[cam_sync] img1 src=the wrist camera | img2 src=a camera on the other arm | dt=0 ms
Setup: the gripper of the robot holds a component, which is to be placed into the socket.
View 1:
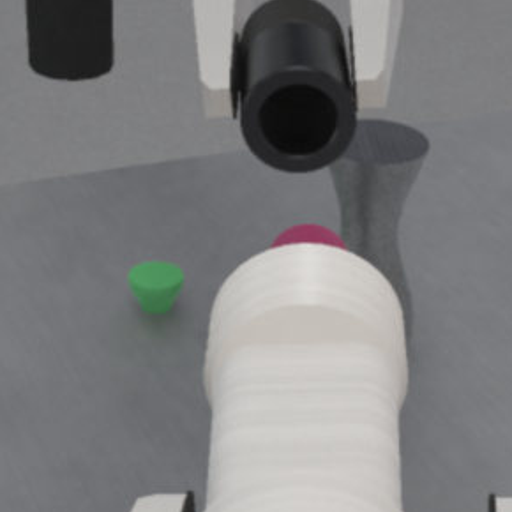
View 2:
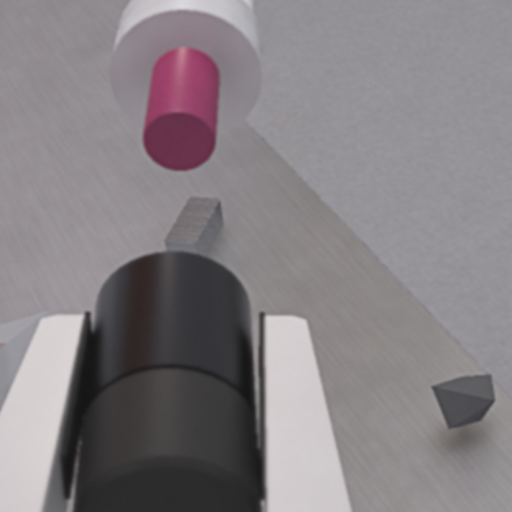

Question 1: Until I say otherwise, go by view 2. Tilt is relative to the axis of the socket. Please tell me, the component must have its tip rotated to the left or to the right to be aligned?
To the right.

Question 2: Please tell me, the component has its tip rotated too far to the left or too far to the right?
Too far to the left.

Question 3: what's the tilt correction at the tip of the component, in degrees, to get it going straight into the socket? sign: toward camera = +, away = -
+2°

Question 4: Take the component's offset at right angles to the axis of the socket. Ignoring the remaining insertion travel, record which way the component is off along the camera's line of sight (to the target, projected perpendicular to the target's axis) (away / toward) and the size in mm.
Away, 1.4 mm

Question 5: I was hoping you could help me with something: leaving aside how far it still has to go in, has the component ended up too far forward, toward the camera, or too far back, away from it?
back

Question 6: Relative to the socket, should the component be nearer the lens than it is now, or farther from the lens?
Nearer
